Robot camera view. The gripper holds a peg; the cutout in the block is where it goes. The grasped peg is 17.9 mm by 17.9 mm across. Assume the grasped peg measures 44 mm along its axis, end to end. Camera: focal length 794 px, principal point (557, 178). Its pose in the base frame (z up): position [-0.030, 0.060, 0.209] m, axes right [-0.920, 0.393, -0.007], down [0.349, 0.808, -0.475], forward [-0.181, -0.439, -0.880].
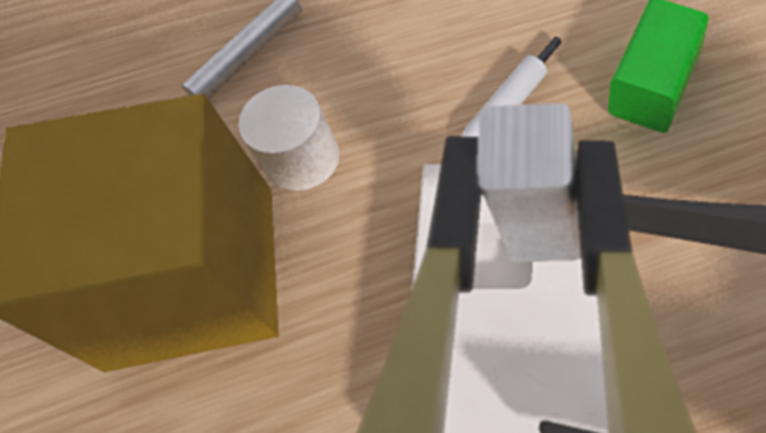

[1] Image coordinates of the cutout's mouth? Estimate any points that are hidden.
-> (497, 255)
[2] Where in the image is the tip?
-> (546, 226)
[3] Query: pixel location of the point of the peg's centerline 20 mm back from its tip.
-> (537, 194)
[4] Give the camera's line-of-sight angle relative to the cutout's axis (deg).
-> 23
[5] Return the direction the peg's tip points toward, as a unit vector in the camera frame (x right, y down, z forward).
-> [0.08, 0.41, 0.91]
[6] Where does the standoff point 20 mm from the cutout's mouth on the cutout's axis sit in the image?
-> (491, 225)
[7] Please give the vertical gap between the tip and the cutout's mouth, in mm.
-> 35
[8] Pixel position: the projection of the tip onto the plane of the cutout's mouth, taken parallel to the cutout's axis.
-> (548, 279)
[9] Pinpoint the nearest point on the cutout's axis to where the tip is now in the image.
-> (486, 199)
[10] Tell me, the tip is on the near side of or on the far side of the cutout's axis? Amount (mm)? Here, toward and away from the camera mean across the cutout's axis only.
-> 9 mm to the near side
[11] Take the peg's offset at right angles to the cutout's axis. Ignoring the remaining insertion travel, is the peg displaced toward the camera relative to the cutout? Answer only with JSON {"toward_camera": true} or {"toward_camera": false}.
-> {"toward_camera": true}
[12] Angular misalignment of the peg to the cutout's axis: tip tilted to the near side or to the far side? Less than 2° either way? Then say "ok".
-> Far side
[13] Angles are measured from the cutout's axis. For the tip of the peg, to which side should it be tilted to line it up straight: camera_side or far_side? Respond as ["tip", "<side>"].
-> ["tip", "camera_side"]
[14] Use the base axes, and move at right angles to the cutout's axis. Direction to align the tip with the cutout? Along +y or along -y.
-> -y
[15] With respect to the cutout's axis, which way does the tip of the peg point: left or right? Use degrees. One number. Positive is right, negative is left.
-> 5
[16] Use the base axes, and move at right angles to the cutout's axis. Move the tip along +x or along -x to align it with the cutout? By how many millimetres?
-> 11 mm +x
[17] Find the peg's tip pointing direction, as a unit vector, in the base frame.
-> [-0.10, -0.04, -0.99]
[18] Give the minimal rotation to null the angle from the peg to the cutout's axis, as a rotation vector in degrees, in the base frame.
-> [2, -6, 0]
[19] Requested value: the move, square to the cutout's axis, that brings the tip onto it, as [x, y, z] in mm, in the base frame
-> [10.6, -12.6, 0.0]
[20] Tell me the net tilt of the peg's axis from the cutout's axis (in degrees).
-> 6
